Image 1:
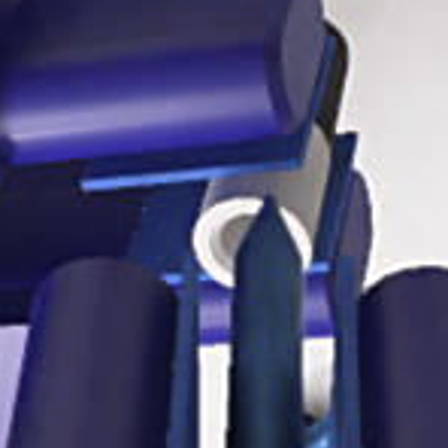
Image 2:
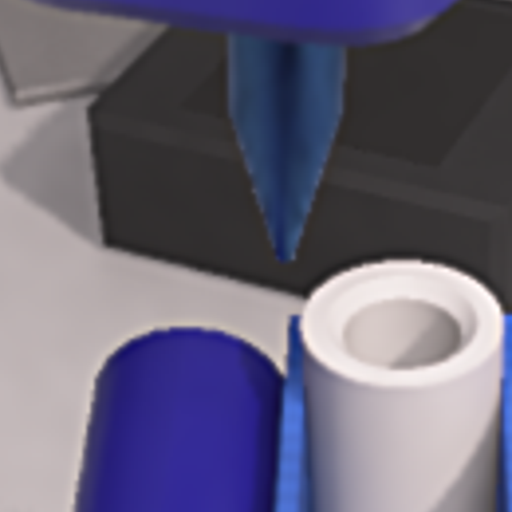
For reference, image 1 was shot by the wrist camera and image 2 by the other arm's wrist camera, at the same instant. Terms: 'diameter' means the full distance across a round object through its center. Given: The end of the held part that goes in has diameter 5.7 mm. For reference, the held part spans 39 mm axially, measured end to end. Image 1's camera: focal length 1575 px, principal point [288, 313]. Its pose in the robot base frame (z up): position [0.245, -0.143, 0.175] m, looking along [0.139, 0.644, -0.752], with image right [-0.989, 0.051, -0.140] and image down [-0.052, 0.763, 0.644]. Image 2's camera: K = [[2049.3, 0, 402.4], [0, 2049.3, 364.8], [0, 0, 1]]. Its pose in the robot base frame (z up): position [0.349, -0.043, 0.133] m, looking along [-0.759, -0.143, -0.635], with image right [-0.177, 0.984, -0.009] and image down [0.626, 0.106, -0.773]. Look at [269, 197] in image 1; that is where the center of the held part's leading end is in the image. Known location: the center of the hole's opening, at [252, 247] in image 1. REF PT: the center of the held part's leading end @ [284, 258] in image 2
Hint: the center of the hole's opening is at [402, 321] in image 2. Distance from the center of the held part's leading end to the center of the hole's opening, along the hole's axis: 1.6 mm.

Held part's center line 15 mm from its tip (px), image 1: [267, 317]
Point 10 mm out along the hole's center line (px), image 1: [233, 322]
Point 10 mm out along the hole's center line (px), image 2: [401, 158]
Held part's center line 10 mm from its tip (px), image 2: [286, 80]
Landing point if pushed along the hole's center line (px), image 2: [285, 282]
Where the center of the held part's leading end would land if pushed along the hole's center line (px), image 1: [272, 186]
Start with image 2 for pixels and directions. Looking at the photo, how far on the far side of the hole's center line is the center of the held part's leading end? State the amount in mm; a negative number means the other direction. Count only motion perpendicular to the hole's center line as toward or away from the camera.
3.6
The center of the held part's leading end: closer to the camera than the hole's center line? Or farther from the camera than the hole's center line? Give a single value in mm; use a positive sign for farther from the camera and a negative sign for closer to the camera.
3.6
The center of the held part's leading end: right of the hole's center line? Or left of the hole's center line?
Left
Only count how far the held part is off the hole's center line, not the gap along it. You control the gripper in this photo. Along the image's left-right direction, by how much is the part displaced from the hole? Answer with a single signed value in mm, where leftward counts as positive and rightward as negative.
+6.0 mm
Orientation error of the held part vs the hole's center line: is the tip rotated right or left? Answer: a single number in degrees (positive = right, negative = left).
-3
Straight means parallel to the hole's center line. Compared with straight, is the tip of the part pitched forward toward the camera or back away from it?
The tip is pitched forward toward the camera.
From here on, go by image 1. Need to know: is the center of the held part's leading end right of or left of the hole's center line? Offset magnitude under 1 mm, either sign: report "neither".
neither
